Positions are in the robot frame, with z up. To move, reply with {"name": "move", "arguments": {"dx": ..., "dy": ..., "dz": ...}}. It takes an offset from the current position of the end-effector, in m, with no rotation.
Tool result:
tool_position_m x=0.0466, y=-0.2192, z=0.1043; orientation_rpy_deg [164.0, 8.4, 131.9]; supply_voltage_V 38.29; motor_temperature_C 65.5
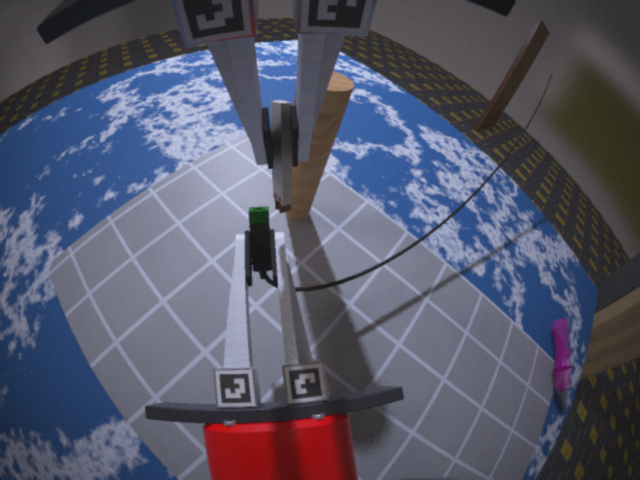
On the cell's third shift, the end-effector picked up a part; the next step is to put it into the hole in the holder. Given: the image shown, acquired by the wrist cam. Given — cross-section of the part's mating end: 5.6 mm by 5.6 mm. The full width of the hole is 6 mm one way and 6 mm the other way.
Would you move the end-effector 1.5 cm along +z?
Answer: {"name": "move", "arguments": {"dx": 0.0000, "dy": 0.0000, "dz": 0.0150}}
